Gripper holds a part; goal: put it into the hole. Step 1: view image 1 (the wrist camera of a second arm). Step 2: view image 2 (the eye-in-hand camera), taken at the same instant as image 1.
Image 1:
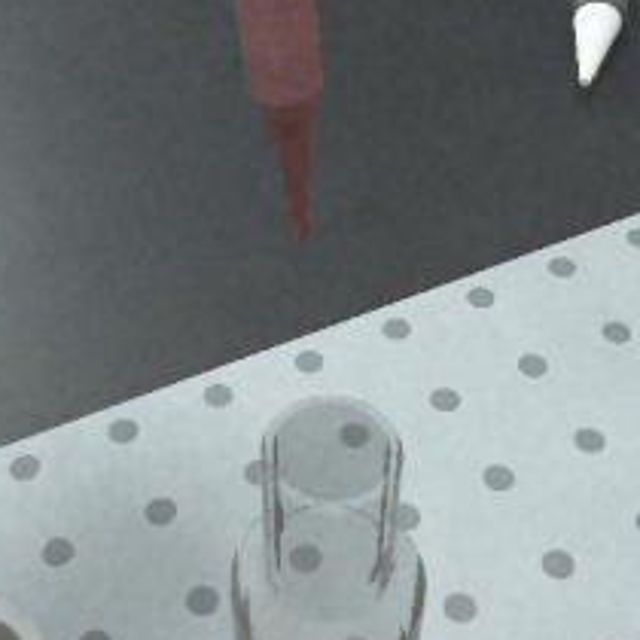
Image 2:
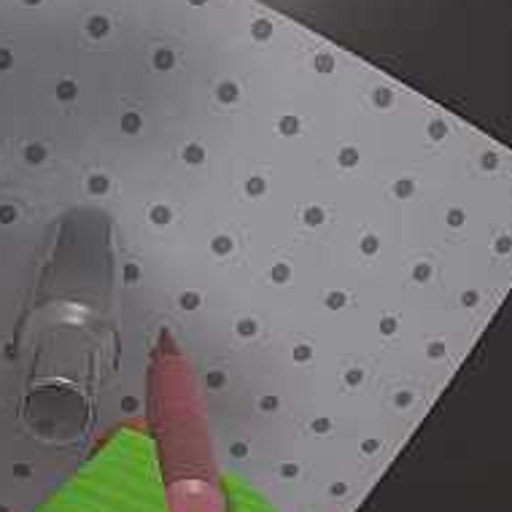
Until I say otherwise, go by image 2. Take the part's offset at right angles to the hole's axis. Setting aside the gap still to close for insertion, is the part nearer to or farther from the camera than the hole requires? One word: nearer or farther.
nearer
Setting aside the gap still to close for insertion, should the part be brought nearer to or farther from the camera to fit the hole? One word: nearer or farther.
farther
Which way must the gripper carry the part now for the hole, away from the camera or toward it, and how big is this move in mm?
Away from the camera, 21.2 mm.
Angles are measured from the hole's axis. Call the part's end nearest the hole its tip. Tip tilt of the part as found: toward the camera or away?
As found, the tip is tilted 7° away from the camera.
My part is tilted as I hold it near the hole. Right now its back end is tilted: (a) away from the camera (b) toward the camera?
b
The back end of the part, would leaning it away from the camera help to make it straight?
Yes
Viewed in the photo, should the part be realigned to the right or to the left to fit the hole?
Left
